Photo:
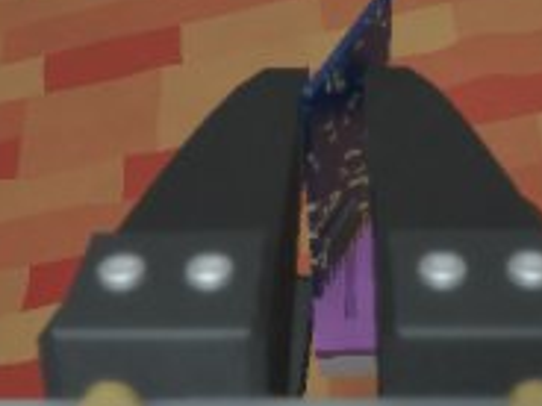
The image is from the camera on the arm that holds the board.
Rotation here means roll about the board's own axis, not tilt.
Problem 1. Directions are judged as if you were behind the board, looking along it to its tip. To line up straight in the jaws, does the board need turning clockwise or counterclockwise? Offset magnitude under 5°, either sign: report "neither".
Counterclockwise

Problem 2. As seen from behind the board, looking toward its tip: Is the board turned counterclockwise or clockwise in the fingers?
Clockwise

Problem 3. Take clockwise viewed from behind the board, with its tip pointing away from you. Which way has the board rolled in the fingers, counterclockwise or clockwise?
Clockwise

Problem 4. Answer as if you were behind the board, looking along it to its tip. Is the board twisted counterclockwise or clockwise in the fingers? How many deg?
Clockwise, 29.4°
